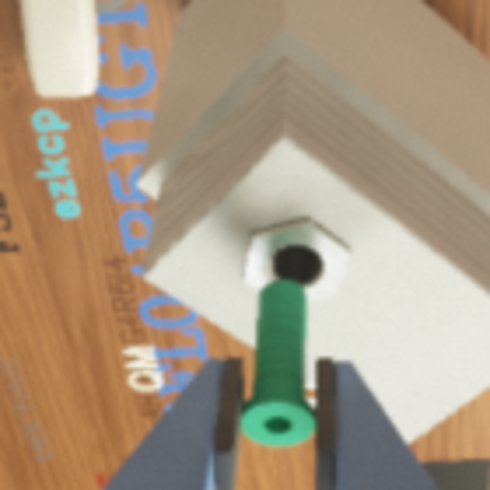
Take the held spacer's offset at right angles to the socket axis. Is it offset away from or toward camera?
Away
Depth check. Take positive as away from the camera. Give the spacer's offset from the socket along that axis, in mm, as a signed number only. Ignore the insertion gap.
+2.3
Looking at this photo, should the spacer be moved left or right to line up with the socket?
It should be moved right.
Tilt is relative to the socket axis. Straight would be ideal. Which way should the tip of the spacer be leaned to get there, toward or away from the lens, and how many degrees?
Away from the lens, 7°
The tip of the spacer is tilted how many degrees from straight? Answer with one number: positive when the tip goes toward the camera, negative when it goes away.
+7°
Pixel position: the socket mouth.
[296, 267]
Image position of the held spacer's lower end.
[282, 297]
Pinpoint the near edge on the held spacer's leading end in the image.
[283, 279]
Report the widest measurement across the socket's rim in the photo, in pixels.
52 px
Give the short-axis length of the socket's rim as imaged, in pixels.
41 px
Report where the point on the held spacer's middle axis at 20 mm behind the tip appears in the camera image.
[278, 410]
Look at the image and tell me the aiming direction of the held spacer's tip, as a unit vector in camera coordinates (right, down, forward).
[0.03, -0.76, 0.65]
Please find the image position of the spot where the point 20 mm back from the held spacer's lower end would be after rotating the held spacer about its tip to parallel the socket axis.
[279, 397]
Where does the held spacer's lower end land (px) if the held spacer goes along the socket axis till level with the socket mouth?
[283, 279]
